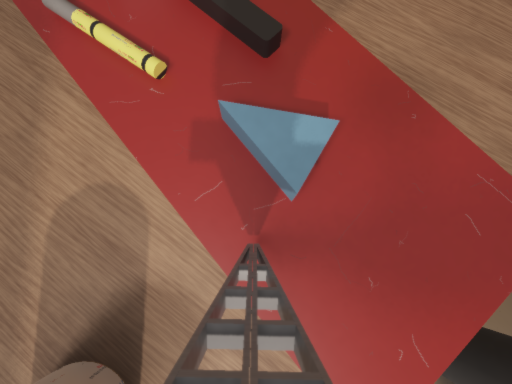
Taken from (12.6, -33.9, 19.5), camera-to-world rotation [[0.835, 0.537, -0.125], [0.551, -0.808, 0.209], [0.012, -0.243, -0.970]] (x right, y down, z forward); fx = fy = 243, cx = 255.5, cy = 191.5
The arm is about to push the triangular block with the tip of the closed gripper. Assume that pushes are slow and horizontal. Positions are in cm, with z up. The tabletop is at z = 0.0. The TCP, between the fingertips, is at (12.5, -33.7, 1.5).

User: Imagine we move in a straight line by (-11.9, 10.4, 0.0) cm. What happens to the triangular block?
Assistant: It slides along with almost no turn.

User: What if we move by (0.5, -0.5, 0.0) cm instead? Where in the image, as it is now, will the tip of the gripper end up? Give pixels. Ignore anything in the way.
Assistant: (255, 259)
